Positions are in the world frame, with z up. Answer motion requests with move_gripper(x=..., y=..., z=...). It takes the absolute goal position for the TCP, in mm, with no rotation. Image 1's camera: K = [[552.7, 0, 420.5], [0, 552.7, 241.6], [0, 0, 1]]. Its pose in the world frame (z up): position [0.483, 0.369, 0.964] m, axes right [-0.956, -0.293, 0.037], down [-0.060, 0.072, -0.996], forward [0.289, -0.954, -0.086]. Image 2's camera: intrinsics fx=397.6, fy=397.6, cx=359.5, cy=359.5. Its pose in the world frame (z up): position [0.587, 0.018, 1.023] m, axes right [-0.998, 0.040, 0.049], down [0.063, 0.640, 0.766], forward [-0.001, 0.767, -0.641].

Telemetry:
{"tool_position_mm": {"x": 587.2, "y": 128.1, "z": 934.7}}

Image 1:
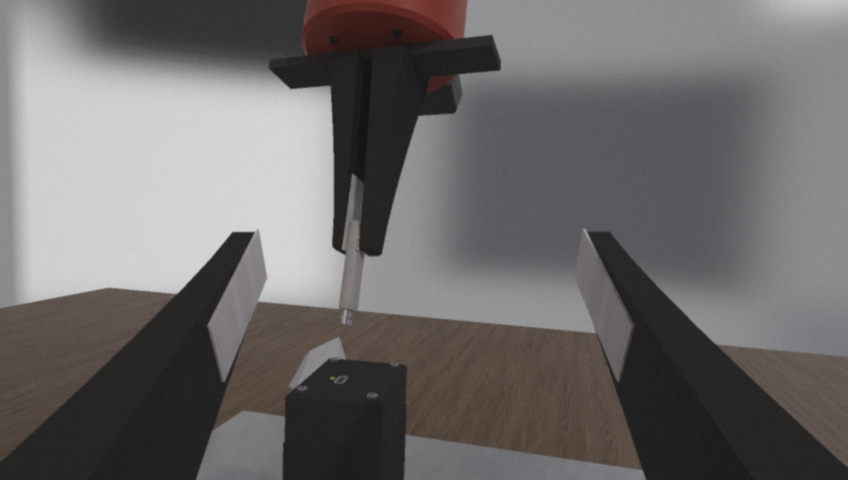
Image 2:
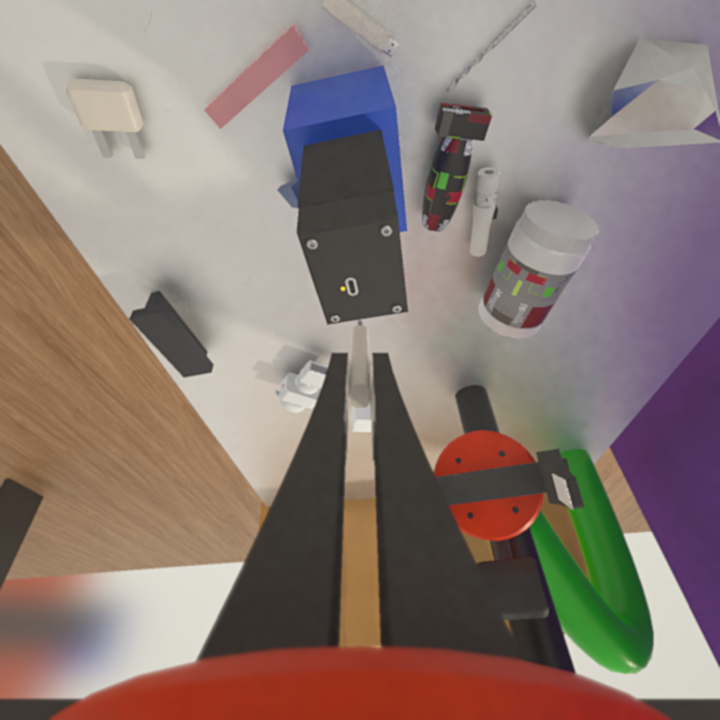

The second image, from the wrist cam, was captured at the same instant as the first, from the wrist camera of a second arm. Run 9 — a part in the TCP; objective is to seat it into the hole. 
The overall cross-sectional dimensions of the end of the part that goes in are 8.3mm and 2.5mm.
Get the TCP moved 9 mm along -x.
move_gripper(x=578.2, y=128.1, z=934.7)
